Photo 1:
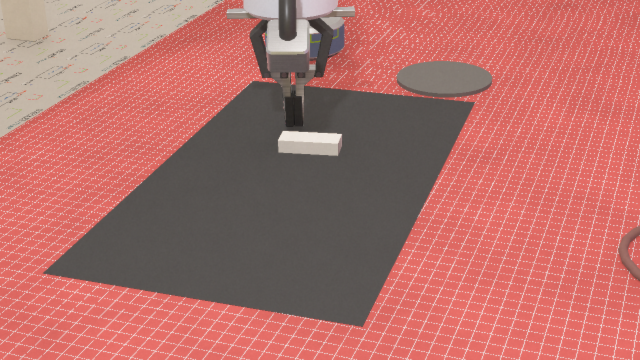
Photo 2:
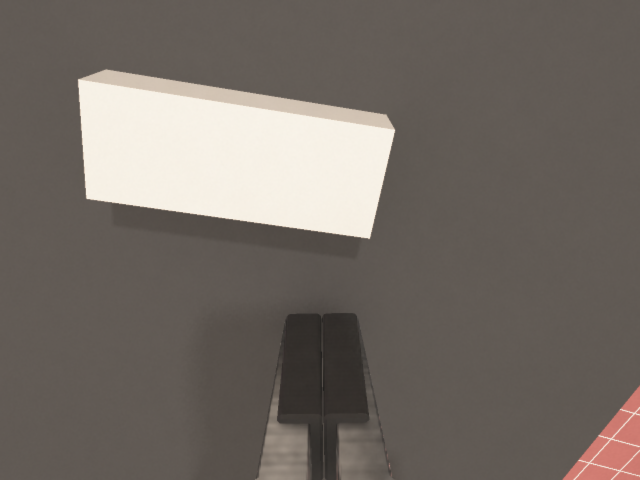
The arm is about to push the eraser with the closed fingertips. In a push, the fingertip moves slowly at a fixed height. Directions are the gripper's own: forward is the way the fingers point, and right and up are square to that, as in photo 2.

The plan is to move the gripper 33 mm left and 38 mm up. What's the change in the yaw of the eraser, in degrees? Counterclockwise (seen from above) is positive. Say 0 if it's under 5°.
-21
